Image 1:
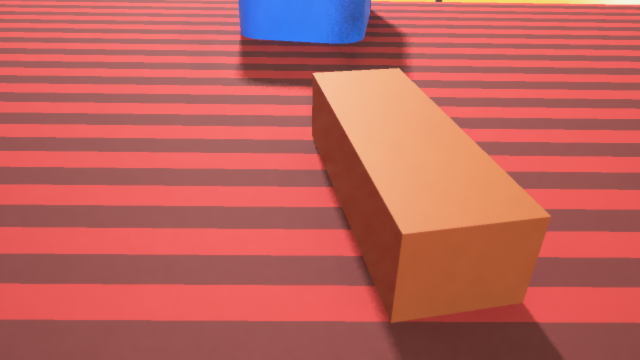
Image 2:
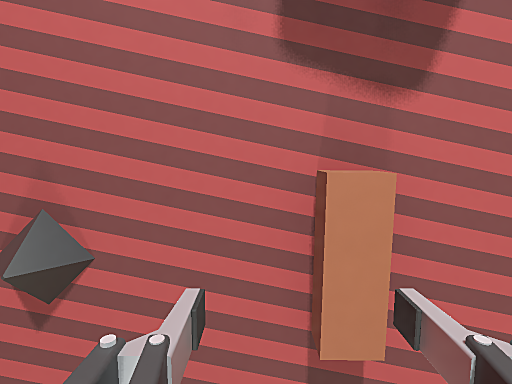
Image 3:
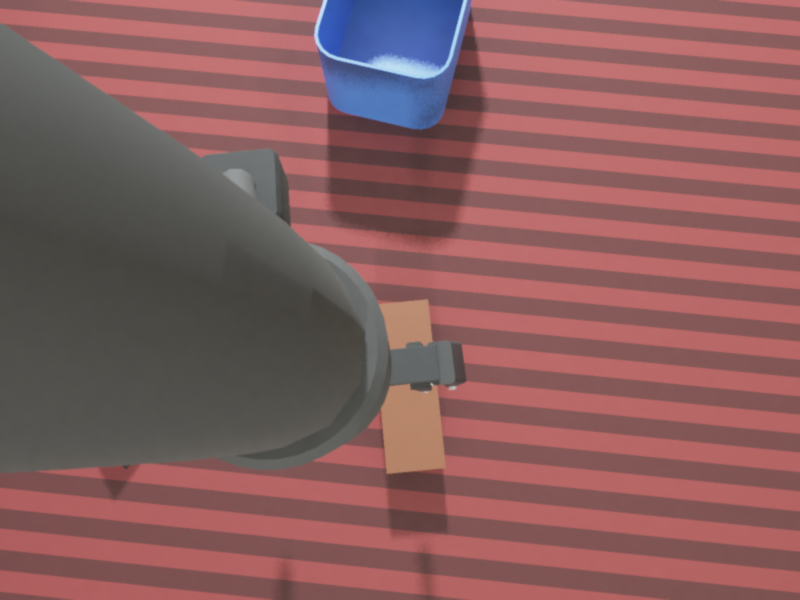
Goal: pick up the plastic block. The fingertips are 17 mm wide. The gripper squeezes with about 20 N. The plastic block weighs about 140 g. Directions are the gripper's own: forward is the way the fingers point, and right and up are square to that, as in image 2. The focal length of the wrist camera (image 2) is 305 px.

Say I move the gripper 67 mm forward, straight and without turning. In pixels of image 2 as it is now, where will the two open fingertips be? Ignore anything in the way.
(222, 257) and (349, 257)

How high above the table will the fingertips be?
15 mm

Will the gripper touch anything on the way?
Yes.

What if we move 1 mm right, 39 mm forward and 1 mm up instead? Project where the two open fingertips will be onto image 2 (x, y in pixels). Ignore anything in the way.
(218, 271) and (365, 271)

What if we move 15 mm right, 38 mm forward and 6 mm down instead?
(243, 283) and (390, 283)

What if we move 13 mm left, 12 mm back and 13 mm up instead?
(168, 291) and (376, 291)

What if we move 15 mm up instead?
(204, 274) and (395, 274)

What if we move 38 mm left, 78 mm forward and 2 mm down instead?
(170, 254) and (290, 254)

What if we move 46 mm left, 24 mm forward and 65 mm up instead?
(119, 161) and (287, 161)

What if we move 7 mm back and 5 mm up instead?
(202, 303) and (400, 303)
